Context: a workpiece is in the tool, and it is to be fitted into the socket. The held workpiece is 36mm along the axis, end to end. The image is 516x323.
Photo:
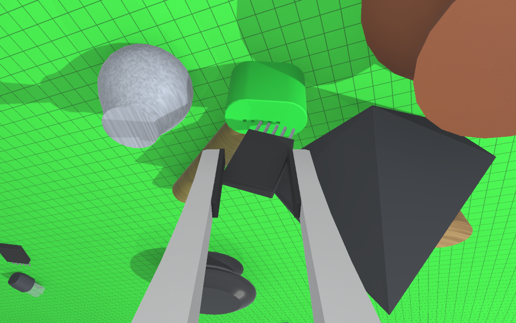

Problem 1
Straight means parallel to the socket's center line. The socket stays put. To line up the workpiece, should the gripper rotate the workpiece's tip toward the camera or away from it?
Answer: Rotate the tip 4° toward the camera.
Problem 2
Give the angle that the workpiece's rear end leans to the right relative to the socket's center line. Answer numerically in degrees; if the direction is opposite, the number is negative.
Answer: -17
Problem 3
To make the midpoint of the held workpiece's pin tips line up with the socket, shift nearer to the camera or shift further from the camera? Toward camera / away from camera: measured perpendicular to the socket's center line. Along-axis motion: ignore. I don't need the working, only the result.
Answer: further
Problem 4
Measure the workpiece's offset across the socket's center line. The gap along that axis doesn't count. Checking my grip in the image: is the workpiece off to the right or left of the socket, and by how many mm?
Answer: Right, 7 mm
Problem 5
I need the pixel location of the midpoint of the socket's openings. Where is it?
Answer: (261, 122)
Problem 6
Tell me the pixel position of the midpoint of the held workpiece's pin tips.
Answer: (277, 125)
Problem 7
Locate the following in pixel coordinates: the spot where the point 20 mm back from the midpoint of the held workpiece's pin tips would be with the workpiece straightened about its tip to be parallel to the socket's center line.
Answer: (276, 162)
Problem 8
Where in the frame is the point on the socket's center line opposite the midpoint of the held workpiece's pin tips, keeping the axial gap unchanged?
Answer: (260, 127)
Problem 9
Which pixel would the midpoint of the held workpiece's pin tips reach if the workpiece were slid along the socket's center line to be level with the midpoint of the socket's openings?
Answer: (277, 120)
